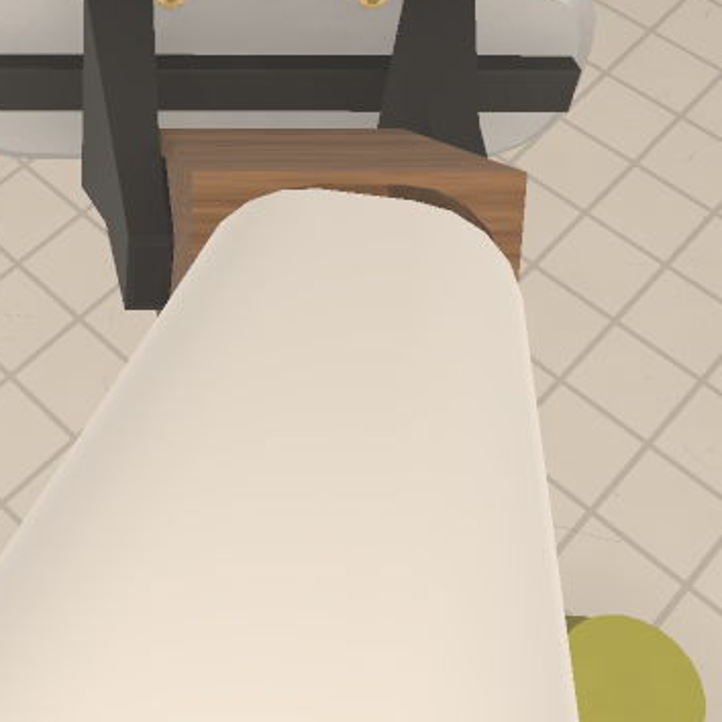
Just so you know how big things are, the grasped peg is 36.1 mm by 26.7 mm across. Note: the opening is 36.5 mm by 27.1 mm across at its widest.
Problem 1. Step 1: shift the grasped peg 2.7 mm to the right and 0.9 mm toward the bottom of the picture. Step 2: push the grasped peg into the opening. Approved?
No. Swing the grasped peg's tail end 18 degrees to the right and 7 degrees toward the top of the picture, pivoting on its tip. Roll it 4 degrees anticlockwise, as seen from its tail end. Then make that move, and guide it straight in.
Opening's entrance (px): (353, 295)
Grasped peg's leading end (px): (351, 308)
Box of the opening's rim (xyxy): [204, 184, 504, 403]
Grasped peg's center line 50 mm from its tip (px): (291, 550)
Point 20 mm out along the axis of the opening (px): (400, 342)
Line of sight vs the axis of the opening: 20 degrees
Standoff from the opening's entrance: 9.6 mm
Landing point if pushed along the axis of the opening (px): (331, 288)
